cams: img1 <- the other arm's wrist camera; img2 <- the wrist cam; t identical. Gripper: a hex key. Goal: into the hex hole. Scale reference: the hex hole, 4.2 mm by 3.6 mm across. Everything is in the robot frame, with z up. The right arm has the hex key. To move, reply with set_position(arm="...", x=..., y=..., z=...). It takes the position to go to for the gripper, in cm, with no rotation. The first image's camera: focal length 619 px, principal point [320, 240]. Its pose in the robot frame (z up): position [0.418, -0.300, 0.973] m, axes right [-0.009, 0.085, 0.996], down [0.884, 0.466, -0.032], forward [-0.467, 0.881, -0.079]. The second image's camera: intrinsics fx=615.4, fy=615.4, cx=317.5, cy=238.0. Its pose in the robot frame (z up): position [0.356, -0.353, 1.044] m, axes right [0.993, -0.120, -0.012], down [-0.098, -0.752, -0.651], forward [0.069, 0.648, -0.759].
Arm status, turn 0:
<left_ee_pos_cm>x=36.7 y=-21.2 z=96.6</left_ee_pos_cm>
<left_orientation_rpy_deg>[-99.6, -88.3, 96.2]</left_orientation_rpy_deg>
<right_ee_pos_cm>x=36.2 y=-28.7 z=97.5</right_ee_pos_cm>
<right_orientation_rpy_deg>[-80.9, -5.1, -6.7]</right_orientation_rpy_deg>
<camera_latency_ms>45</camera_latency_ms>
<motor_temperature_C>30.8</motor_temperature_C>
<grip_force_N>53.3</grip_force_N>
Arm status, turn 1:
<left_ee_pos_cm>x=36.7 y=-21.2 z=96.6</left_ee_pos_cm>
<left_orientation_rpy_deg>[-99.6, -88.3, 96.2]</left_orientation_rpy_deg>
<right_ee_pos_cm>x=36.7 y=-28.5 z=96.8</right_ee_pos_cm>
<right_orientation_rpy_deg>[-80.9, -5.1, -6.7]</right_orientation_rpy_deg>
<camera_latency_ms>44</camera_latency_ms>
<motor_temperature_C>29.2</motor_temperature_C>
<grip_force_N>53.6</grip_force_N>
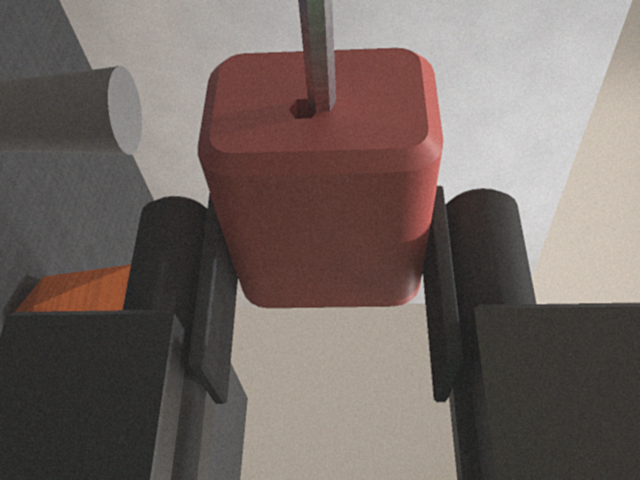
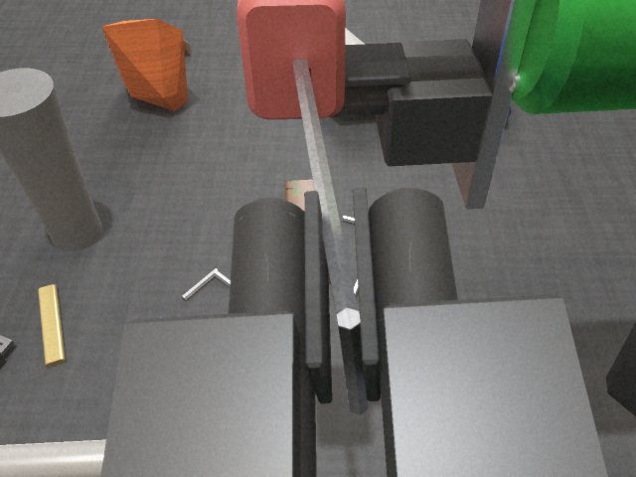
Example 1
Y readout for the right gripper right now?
-28.5

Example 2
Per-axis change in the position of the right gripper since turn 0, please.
x=0.5 y=0.2 z=-0.7
